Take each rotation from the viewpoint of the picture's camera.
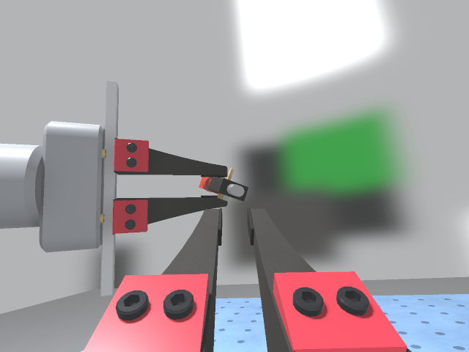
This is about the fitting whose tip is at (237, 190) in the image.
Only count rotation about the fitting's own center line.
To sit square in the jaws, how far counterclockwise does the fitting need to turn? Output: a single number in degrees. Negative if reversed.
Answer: 18.9
